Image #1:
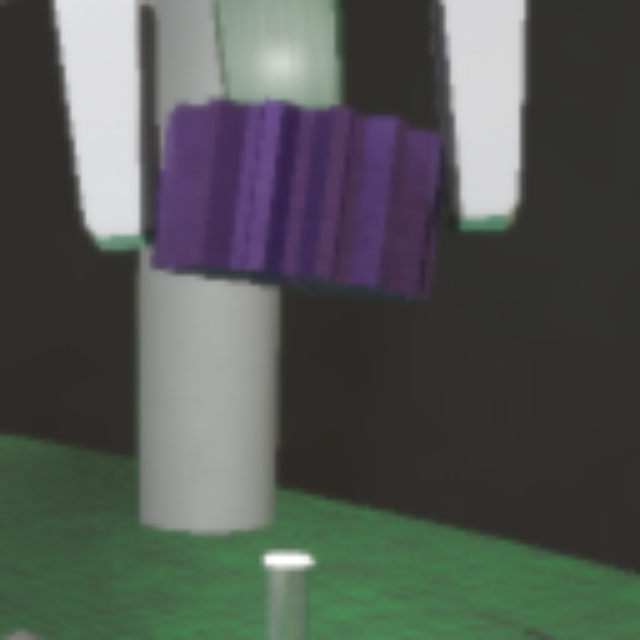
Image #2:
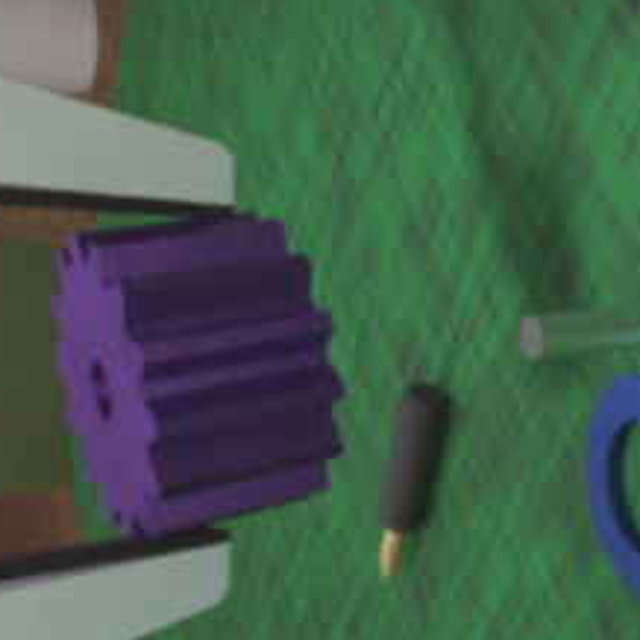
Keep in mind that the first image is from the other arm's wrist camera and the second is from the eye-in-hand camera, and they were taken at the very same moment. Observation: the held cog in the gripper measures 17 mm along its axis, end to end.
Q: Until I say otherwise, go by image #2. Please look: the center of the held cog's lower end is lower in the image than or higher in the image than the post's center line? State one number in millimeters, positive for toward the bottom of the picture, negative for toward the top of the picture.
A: -1
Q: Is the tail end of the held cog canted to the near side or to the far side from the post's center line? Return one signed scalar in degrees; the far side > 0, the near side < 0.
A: -4
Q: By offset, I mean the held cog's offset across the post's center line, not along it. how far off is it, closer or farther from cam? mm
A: closer, 3 mm
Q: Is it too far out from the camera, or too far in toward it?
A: Too far in toward the camera, 3 mm.
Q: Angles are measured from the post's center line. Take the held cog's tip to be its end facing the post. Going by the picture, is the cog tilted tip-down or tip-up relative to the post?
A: tip-up
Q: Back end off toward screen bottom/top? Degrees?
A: Toward screen bottom, 5°
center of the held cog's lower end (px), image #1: (289, 282)
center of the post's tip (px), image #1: (288, 559)
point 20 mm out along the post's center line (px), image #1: (293, 375)
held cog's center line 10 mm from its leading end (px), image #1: (300, 191)
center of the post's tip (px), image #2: (531, 337)
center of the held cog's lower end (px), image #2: (279, 356)
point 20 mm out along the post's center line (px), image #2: (364, 353)
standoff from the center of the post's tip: 30 mm
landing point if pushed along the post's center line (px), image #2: (541, 331)
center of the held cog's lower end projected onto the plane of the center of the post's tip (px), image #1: (282, 554)
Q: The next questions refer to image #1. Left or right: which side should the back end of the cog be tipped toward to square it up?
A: Left
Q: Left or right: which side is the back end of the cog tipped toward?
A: Right
